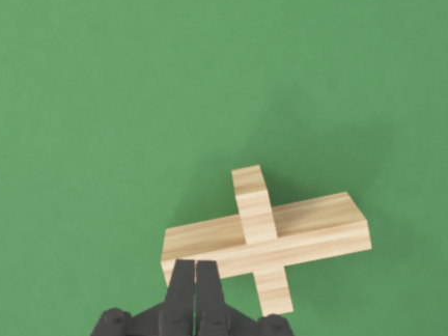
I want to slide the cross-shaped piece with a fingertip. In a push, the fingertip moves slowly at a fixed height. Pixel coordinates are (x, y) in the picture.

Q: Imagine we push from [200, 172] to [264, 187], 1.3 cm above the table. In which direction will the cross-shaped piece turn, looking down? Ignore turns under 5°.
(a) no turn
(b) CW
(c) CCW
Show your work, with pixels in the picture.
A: In the picture, it goes mostly right.
The center of mass is at [261, 238]. Projected to the push's height, it's at [260, 234].
The push's line passes above the center of mass.
Pushing right, above the center of mass, turns it clockwise.
Answer: b
